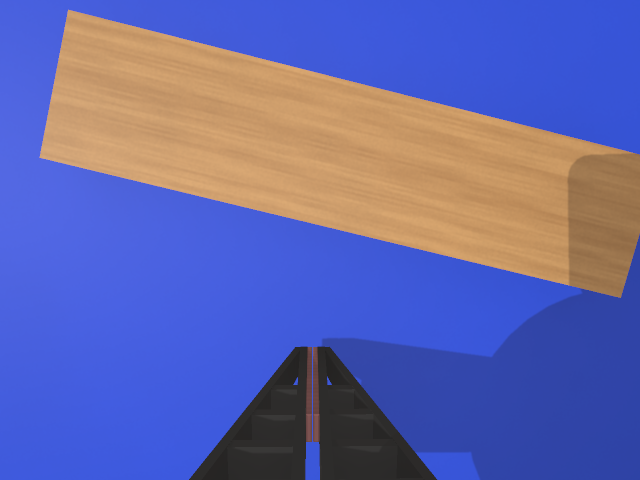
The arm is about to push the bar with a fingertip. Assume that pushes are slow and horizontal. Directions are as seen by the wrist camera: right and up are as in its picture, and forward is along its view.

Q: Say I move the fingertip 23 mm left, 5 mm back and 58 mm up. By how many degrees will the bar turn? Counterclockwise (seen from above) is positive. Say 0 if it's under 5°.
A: -15

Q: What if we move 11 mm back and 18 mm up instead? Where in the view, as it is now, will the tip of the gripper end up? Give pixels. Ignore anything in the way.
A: (311, 296)

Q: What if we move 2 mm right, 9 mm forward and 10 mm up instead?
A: (319, 313)

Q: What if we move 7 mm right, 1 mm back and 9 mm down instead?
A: (339, 391)

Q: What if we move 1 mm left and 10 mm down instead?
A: (310, 393)
